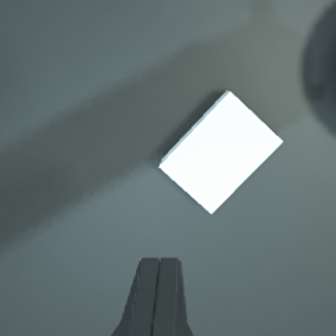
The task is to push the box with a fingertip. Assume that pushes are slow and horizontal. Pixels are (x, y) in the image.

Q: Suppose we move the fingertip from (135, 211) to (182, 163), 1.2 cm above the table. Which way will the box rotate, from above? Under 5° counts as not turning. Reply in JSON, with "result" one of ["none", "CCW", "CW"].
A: {"result": "CW"}
